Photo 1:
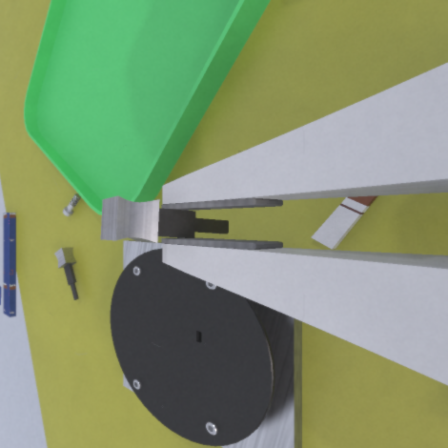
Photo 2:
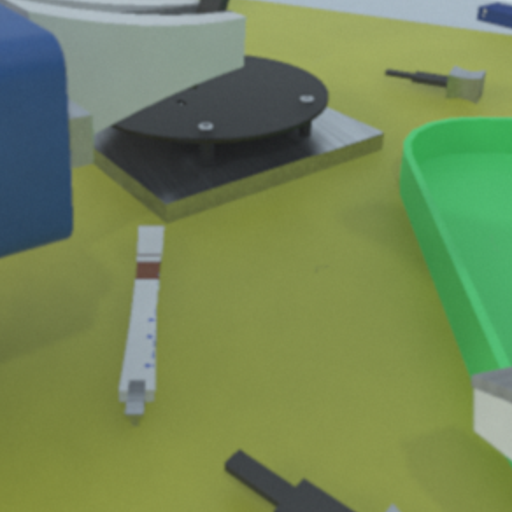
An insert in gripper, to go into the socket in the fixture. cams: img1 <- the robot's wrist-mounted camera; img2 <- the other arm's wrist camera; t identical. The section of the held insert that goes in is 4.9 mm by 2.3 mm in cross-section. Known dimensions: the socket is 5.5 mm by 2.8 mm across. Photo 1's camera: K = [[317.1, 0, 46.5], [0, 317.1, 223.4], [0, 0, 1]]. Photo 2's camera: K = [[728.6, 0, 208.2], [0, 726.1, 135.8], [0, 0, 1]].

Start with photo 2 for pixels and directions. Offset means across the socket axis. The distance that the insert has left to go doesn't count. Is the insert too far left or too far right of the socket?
right
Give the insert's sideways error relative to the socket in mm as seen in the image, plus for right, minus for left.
+2.6 mm
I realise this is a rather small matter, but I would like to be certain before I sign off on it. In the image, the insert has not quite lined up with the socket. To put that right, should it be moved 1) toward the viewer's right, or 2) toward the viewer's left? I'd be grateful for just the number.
2
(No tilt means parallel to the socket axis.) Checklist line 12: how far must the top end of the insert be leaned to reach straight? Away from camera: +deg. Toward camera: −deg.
-6°
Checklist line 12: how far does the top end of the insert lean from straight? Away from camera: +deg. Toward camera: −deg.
6°
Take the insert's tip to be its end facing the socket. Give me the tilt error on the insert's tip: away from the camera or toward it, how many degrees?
Toward the camera, 6°
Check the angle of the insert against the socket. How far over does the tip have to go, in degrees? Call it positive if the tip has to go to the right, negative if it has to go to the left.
+17°
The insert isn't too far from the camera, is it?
No, it isn't.
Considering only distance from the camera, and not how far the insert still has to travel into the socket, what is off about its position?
It is too close to the camera
